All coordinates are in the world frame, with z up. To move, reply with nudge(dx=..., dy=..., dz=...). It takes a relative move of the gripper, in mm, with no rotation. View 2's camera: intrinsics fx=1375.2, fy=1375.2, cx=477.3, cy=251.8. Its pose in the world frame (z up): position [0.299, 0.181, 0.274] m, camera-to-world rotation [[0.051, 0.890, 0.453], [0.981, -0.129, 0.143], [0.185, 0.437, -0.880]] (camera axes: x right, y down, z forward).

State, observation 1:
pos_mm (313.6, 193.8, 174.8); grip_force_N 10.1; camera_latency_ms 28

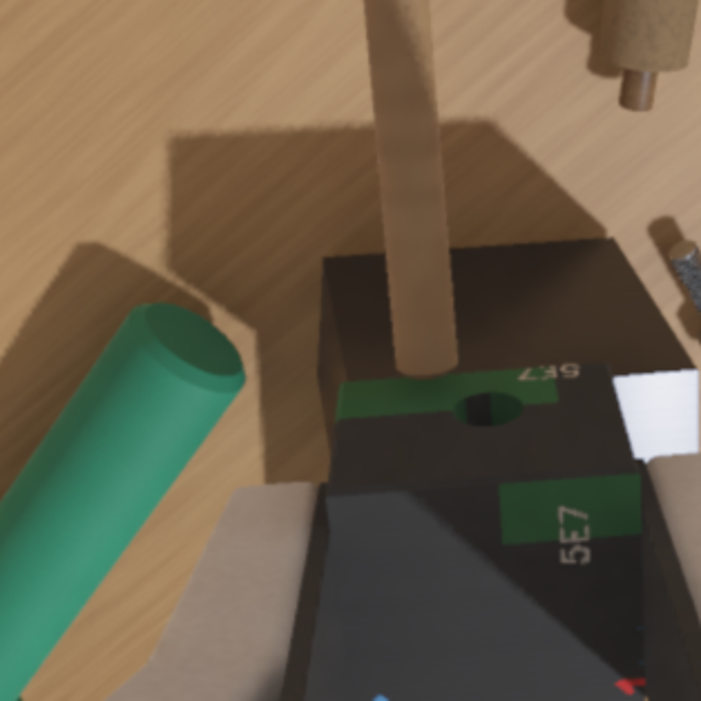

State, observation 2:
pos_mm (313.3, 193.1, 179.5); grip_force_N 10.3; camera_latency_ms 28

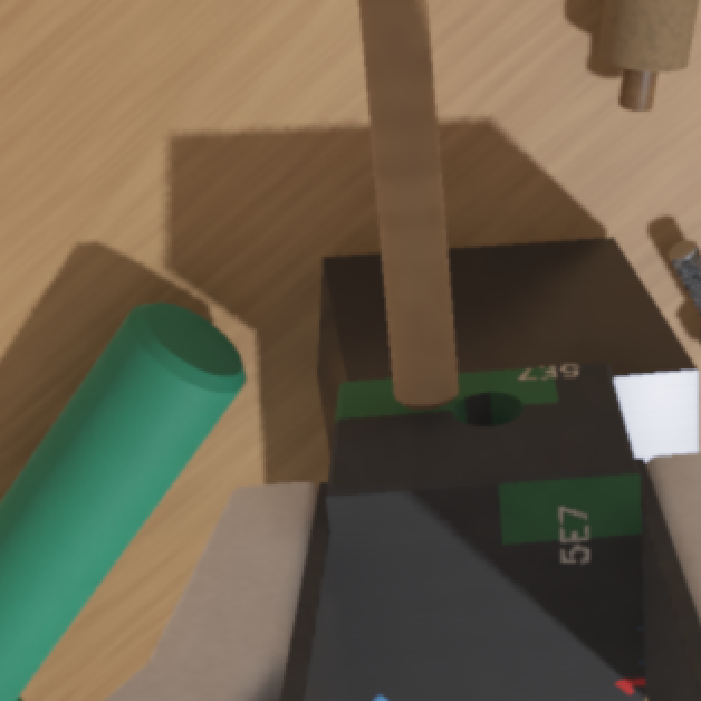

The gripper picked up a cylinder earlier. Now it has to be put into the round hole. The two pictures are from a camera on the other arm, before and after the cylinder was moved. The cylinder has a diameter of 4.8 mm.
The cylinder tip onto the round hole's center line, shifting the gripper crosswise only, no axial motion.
nudge(dx=0.0, dy=4.5, dz=0.3)

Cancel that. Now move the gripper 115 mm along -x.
nudge(dx=-115.0, dy=0.0, dz=0.0)

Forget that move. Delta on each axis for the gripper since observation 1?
(-0.3, -0.7, 4.7)
